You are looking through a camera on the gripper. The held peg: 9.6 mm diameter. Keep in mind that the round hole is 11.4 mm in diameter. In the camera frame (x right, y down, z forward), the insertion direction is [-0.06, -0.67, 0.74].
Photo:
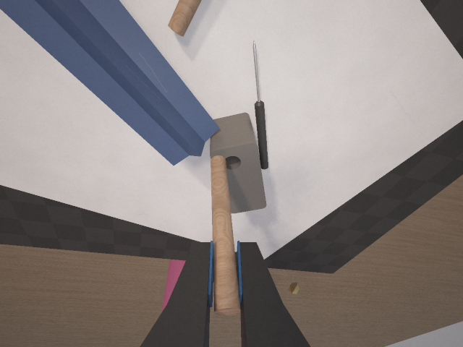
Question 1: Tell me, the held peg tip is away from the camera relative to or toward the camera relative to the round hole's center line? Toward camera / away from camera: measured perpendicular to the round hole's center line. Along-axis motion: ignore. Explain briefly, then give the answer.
Leading end at (218, 161), round hole at (232, 162)
Gap along the axis ≈ 3.0 mm
Pushed straight in, it lands at (218, 158)
Its miss has a component of 5.5 px toward the camera
Scale that way ≈ 1.22 px/mm
Offset = 5.5 / 1.22 = 4.5 mm
So: Toward
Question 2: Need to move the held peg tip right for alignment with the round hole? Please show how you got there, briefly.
Leading end at (218, 161), round hole at (232, 162)
Gap along the axis ≈ 3.0 mm
Pushed straight in, it lands at (218, 158)
Its miss has a component of 13.8 px left
Scale that way ≈ 1.55 px/mm
Offset = 13.8 / 1.55 = 8.9 mm
So: Yes
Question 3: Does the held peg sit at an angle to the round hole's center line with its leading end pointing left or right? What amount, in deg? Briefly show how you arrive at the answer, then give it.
Leading end at (218, 161)
50 mm back along its center line: (222, 230)
If it were straight, that would be at (220, 228)
The difference has a component of 1.8 px right
At about 2.15 px/mm, that's 1.8 / 2.15 = 0.8 mm
Its tail end leans asin(0.8 / 50) = 1° that way, so its leading end points left
So: Left, 1 degree
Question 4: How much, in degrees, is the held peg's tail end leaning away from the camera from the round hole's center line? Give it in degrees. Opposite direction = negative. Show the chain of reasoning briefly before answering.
If it were straight, the held peg would be seen about 38° from end-on
It's seen about 41° from end-on
Its tail end leans 41 - 38 = 3° away from the camera, so its leading end points toward the camera
So: 3
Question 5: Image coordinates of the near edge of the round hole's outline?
(231, 156)
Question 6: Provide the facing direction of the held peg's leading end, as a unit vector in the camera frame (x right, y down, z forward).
[-0.07, -0.70, 0.71]
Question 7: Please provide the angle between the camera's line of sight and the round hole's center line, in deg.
39 degrees
